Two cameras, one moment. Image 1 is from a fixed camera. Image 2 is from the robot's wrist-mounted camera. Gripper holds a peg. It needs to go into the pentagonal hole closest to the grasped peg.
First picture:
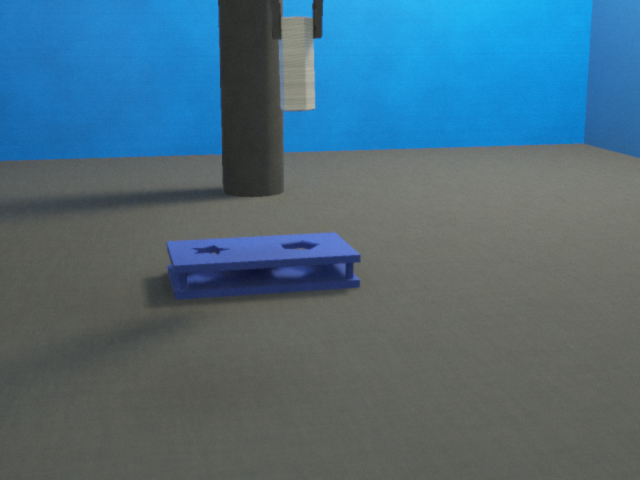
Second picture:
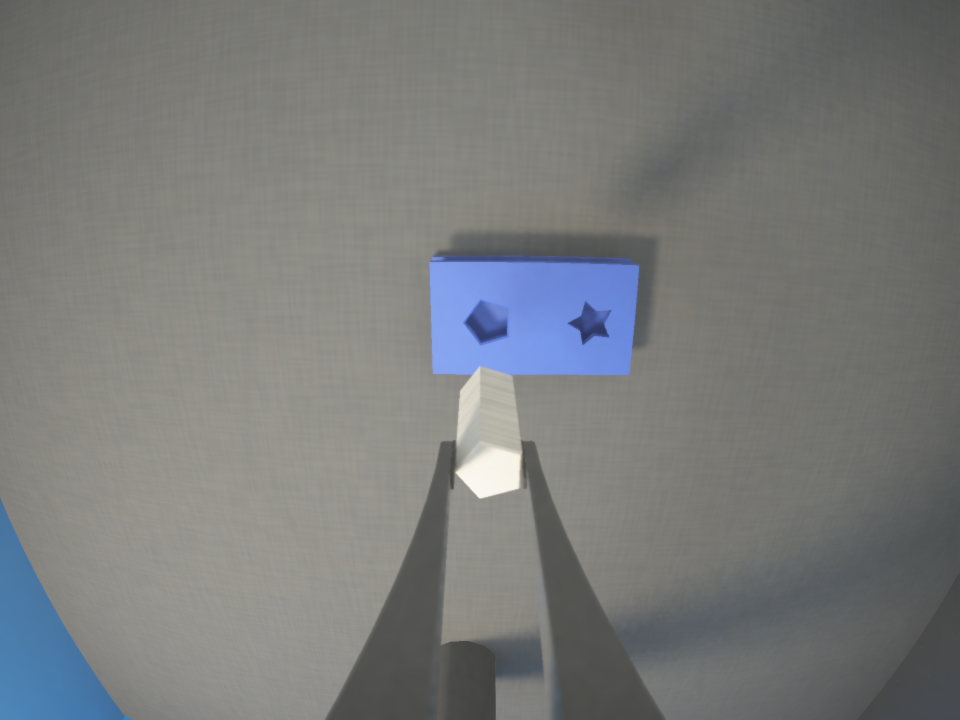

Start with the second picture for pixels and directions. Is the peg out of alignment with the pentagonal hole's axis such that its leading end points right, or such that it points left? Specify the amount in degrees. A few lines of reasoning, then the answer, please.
Leading end at x=488, y=390
50 mm back along its center line: x=491, y=458
If it were straight, that would be at x=489, y=453
The difference has a component of 2.0 px right
At about 3.08 px/mm, that's 2.0 / 3.08 = 0.6 mm
Its rear end leans asin(0.6 / 50) = 1° that way, so its leading end points left
Answer: 1 deg left
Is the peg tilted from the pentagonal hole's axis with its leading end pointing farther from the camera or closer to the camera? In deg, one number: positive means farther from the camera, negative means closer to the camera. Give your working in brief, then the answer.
Leading end at x=488, y=390
50 mm back along its center line: x=491, y=458
If it were straight, that would be at x=489, y=453
The difference has a component of 4.9 px farther from the camera
At about 2.61 px/mm, that's 4.9 / 2.61 = 1.9 mm
Its rear end leans asin(1.9 / 50) = 2° that way, so its leading end points closer to the camera
Answer: -2
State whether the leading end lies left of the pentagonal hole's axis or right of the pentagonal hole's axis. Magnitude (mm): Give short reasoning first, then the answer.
Leading end at x=488, y=390, pentagonal hole at x=488, y=322
Gap along the axis ≈ 87.5 mm
Pushed straight in, it lands at x=488, y=325
Its miss has a component of 0.2 px left
Scale that way ≈ 1.79 px/mm
Offset = 0.2 / 1.79 = 0.1 mm
Answer: 0.1 mm left
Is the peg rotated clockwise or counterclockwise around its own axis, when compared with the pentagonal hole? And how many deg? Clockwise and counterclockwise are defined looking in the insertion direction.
0 deg
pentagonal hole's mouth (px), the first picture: x=298, y=245
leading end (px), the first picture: x=297, y=110
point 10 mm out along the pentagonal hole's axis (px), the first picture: x=298, y=230
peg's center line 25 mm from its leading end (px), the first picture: x=296, y=70
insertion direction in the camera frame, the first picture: [0.00, 0.97, 0.23]
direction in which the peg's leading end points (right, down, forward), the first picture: [0.02, 0.98, 0.19]
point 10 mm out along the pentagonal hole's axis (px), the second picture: x=488, y=328
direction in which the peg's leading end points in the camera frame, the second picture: [0.00, -0.40, 0.92]
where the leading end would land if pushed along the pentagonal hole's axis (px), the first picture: x=298, y=244
